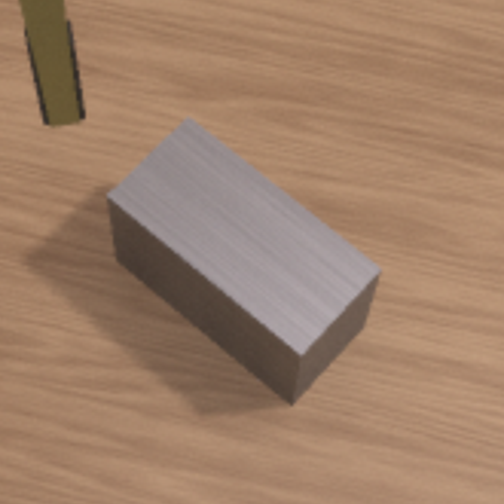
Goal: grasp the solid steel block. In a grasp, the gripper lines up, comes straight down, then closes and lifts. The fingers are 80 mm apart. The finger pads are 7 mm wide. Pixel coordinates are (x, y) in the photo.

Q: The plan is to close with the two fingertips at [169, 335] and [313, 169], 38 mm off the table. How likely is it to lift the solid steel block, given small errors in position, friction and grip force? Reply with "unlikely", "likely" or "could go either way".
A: likely
